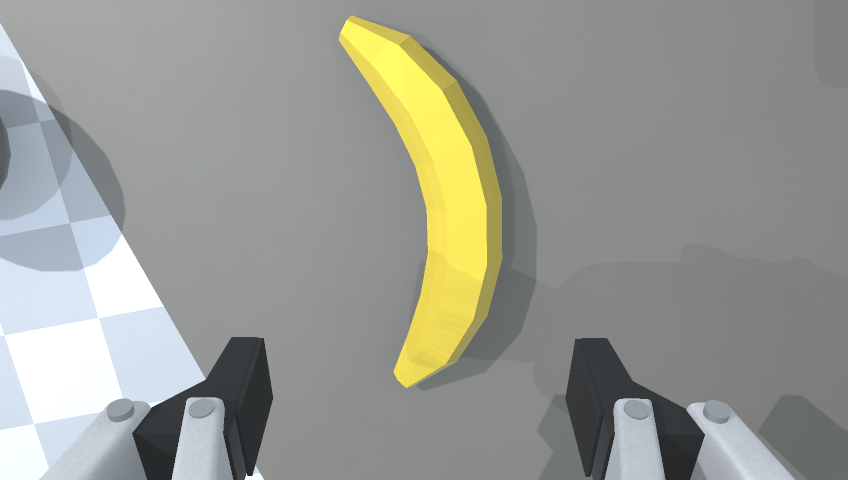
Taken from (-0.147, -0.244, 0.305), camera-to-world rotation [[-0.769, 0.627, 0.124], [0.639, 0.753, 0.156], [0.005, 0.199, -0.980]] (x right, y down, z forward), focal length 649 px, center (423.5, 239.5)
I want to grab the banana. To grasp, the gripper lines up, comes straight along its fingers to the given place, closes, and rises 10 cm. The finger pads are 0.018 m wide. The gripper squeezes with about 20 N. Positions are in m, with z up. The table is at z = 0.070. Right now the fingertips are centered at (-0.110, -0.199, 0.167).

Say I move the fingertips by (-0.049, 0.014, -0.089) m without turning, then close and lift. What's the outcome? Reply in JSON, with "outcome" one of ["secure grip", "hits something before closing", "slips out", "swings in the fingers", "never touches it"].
{"outcome": "hits something before closing"}
